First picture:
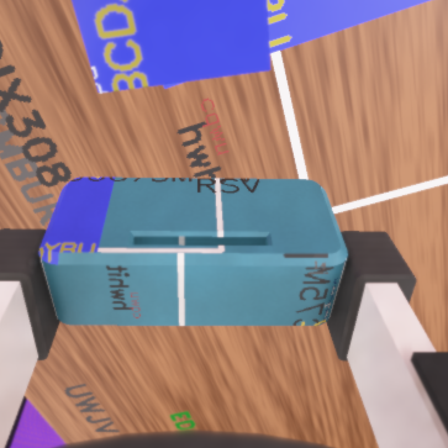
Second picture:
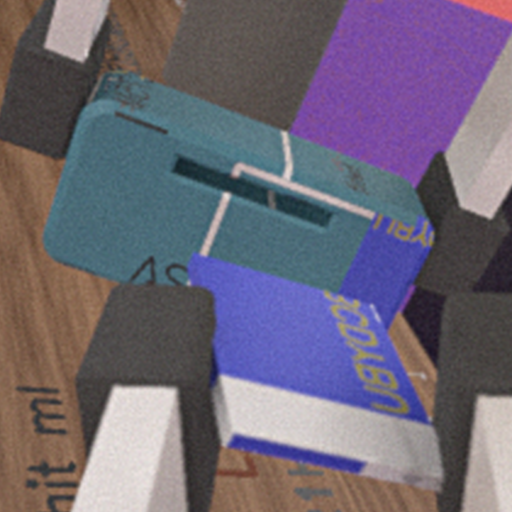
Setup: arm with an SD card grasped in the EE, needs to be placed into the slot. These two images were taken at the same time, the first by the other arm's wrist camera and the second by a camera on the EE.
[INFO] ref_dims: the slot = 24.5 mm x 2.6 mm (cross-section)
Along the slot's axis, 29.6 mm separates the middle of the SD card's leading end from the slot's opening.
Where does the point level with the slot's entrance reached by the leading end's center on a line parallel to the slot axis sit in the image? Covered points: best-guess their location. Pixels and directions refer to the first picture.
[185, 242]
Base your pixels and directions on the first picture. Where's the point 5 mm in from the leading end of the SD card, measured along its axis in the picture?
[177, 42]
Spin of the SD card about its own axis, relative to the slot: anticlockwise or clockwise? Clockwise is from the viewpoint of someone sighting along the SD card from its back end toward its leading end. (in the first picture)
clockwise
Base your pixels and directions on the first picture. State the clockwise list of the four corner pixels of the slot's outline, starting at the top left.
[133, 233], [266, 234], [268, 243], [132, 242]
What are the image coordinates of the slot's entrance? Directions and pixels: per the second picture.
[254, 195]
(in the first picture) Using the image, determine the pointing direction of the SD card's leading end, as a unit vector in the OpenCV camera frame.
[0.14, 0.76, 0.63]
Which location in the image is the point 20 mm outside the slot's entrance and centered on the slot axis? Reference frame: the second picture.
[256, 253]
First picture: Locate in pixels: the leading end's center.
[183, 79]
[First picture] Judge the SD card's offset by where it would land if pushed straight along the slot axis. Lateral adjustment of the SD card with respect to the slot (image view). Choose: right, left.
Right
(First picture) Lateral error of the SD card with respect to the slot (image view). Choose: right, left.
Left
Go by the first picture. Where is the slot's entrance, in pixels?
[200, 238]
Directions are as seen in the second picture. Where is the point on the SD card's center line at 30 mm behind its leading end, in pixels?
[341, 450]
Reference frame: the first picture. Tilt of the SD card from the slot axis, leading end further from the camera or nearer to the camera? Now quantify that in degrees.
nearer, 1.2°
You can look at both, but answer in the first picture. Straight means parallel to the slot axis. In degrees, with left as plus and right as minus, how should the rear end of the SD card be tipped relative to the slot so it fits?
-9.0°
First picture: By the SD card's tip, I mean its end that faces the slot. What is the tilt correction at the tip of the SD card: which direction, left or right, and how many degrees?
Left, 9.0°
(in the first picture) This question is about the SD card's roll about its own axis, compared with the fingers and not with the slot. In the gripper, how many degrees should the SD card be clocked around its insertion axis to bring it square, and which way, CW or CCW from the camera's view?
24.4° CCW
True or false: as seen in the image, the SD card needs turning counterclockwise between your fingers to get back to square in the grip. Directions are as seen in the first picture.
True
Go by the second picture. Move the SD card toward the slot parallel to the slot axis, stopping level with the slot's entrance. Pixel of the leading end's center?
[274, 194]
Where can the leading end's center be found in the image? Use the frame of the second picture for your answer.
[283, 286]
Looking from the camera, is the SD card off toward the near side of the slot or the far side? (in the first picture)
Near side
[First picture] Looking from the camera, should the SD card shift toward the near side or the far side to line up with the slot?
Far side
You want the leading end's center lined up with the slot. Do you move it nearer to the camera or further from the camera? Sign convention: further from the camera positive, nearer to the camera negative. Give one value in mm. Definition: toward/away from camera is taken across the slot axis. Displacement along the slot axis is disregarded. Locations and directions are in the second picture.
-0.1
